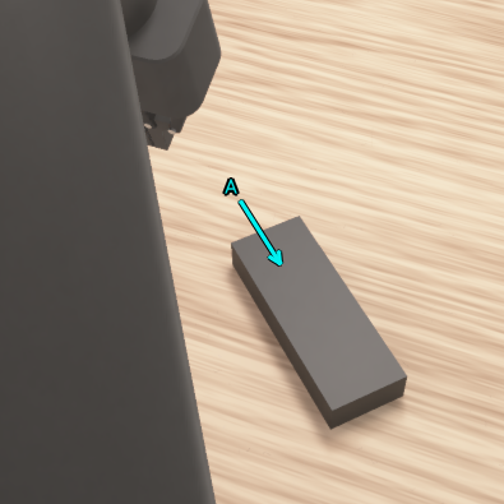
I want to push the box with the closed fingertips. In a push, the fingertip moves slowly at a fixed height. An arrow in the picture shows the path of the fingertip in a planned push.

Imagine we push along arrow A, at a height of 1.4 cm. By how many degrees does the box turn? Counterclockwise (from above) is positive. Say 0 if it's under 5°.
0
